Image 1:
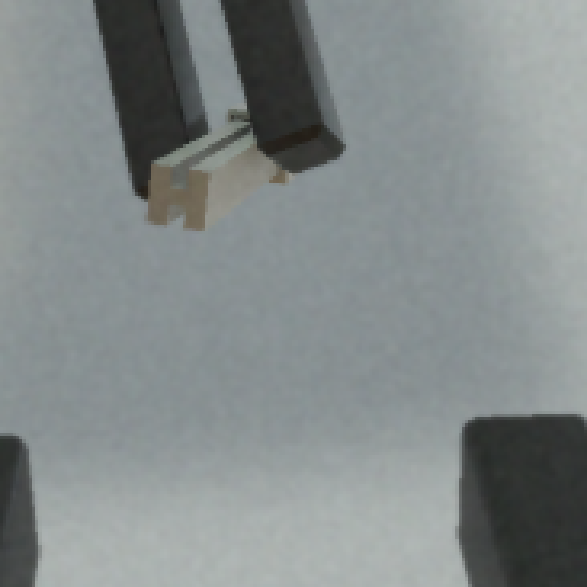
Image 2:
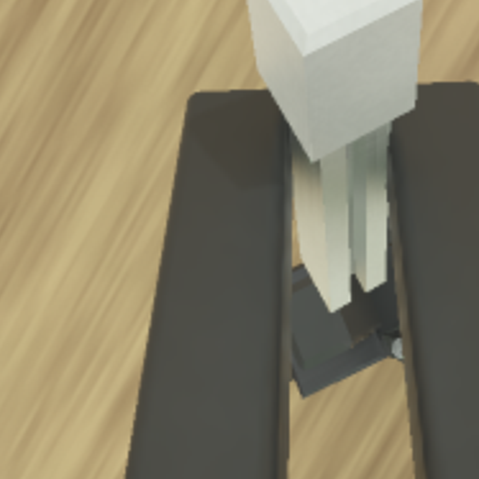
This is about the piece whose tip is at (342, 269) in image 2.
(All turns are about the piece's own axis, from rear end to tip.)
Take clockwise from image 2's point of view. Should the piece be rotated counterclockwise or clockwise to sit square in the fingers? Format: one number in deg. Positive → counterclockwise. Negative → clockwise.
-28
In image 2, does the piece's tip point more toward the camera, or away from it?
Away
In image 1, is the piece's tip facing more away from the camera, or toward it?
Toward
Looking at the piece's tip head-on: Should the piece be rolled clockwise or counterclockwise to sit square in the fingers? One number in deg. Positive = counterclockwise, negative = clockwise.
28
